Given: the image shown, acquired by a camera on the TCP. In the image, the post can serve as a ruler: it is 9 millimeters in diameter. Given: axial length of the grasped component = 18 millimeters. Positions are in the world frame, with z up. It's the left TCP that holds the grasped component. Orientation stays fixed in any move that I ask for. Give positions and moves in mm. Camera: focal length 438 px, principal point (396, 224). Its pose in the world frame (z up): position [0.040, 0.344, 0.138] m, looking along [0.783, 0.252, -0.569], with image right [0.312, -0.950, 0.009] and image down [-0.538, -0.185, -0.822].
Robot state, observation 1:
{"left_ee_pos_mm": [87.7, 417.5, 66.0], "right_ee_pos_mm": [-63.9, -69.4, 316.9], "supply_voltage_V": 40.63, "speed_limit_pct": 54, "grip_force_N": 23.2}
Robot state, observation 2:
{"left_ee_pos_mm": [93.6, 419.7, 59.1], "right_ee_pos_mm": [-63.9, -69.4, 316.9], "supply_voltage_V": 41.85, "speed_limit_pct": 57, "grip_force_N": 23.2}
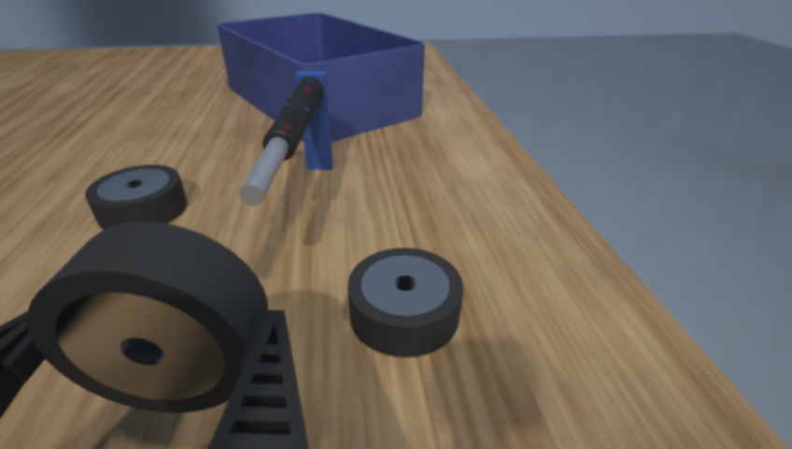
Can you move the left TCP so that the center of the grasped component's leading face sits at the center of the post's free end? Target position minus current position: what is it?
[55.2, 15.5, -4.6]
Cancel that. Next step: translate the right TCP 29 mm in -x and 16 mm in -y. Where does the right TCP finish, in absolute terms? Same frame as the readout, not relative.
[-92.9, -85.4, 316.9]
